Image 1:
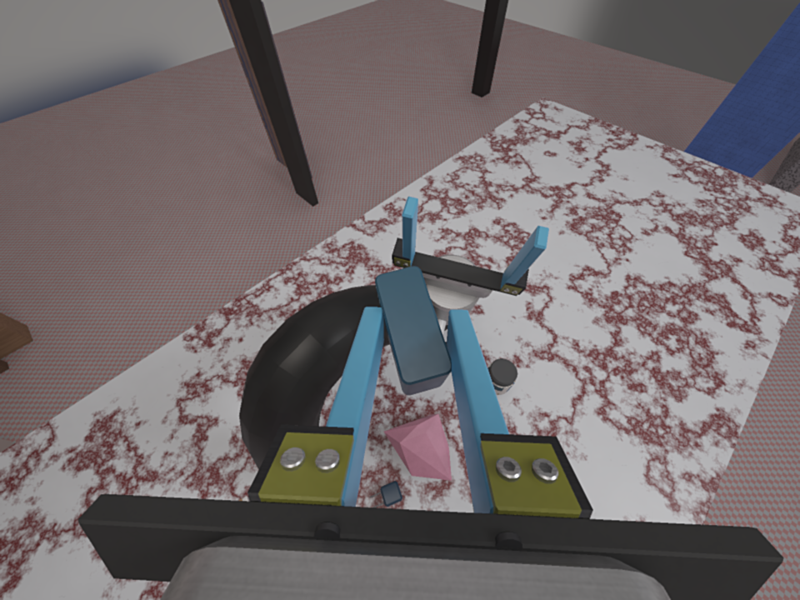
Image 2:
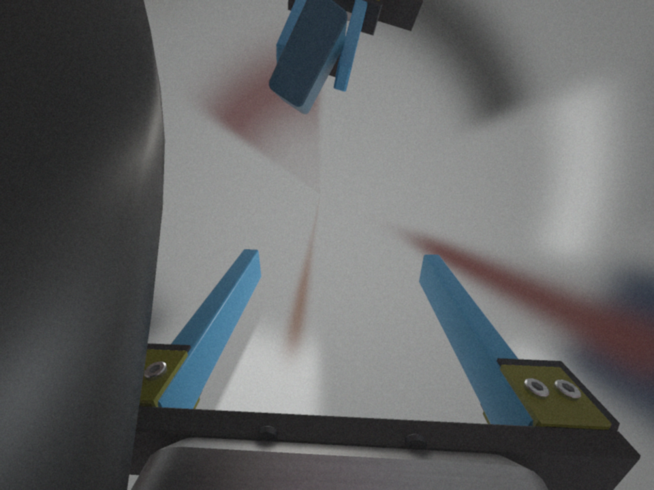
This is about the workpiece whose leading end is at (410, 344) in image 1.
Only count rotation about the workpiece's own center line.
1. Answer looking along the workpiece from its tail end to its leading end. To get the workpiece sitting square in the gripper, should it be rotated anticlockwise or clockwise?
clockwise

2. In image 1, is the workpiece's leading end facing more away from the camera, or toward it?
away

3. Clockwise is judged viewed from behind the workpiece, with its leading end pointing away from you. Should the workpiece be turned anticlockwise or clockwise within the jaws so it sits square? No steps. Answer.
clockwise

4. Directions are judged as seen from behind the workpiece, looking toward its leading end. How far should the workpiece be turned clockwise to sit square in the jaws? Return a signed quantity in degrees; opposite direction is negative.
17.5
